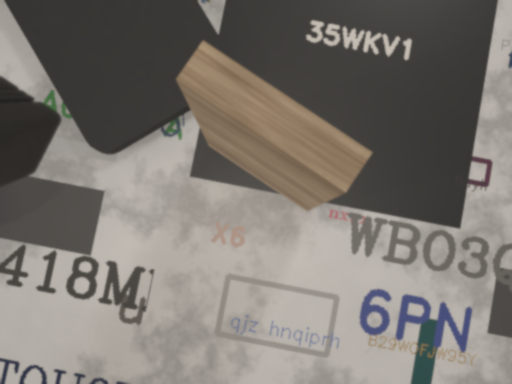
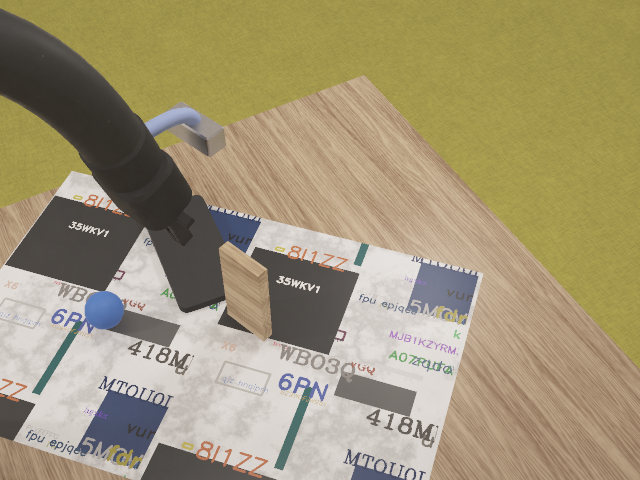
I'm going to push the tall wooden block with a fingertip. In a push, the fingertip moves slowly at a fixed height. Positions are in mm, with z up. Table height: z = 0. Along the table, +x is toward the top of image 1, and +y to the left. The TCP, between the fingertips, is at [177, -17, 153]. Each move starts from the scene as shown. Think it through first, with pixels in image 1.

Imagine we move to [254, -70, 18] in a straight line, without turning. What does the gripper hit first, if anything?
Path of the gripper's tip: [13, 125] to [260, 17]
Height above the table: 153 mm to 18 mm
After 70 mm, a finger hits the tall wooden block at [176, 79].
Answer: The tall wooden block

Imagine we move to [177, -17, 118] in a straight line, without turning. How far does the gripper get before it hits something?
Path of the gripper's tip: [13, 125] to [68, 150]
Height above the table: 153 mm to 118 mm
Nothing is in the way.
Answer: All the way
